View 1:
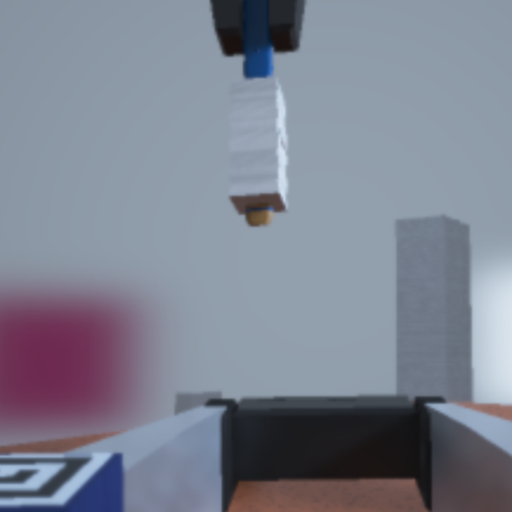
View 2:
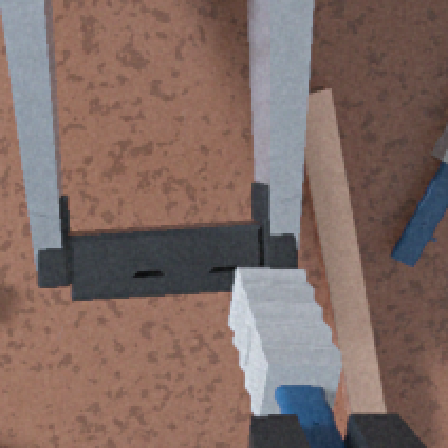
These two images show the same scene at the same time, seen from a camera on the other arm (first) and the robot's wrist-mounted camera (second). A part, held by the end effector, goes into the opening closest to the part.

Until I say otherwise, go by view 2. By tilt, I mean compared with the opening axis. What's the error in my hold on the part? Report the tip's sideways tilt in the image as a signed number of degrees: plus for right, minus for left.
-3°

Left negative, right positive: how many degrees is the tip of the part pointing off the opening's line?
-3°

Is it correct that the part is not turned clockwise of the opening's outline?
No

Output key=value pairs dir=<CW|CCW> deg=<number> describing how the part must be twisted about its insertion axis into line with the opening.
dir=CCW deg=6

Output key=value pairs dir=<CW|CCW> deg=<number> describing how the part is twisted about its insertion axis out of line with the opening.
dir=CW deg=6

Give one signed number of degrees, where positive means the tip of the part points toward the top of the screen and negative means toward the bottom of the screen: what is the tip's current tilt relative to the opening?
21

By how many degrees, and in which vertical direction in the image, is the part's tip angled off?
21° up

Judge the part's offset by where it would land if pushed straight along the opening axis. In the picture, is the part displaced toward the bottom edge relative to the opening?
No

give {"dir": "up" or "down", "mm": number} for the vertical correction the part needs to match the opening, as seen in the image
{"dir": "down", "mm": 1.9}

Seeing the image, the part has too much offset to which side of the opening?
The right

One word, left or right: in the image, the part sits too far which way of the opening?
right
